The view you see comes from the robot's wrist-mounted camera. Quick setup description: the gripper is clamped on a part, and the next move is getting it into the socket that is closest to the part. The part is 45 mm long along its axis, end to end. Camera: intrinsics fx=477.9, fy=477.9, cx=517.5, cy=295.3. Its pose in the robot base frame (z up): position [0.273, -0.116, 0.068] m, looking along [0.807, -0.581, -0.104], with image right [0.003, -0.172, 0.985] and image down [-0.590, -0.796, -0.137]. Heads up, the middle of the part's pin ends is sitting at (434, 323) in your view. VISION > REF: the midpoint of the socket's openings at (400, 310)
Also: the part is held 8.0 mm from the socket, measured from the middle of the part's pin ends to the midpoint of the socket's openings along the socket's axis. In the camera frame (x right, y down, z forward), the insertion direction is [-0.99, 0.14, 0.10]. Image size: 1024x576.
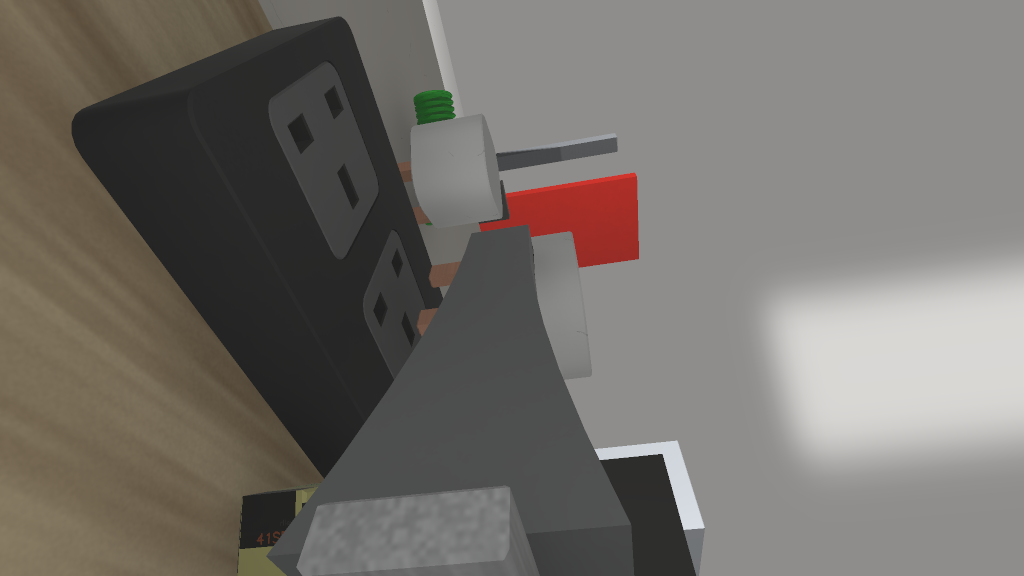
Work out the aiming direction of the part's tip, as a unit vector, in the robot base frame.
[0.00, 0.00, -1.00]

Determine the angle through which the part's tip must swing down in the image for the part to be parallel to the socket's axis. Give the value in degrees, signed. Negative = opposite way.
0

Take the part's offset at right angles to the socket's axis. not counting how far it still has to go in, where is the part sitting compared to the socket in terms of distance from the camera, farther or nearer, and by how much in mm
farther, 5.9 mm

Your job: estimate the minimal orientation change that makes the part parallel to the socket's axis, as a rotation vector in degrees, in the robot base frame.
[0, 0, 0]

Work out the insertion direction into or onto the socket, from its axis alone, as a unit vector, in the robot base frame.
[0.00, 0.00, -1.00]

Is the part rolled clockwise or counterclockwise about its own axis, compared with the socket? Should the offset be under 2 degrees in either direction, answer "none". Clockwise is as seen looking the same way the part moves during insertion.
none

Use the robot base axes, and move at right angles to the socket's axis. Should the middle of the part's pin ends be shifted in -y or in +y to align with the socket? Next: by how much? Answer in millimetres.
7.6 mm +y
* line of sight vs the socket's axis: 70 degrees
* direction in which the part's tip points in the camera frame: [-0.99, 0.14, 0.10]
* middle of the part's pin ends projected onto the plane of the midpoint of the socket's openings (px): (409, 326)
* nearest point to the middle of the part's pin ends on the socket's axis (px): (426, 306)
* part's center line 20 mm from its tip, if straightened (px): (499, 314)
